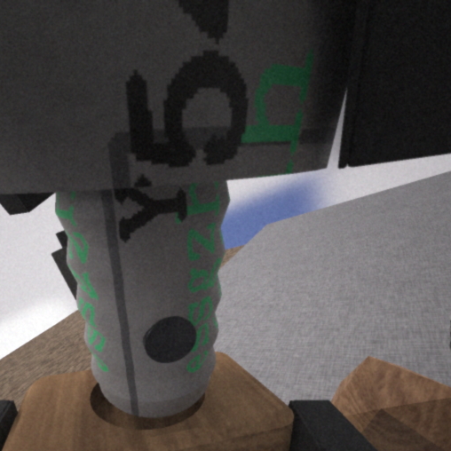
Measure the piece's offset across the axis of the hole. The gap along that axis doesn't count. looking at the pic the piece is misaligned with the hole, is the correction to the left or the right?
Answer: to the left
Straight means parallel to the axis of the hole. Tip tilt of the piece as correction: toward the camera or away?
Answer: As correction, the tip should be tilted 13° toward the camera.
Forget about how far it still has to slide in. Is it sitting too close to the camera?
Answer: No
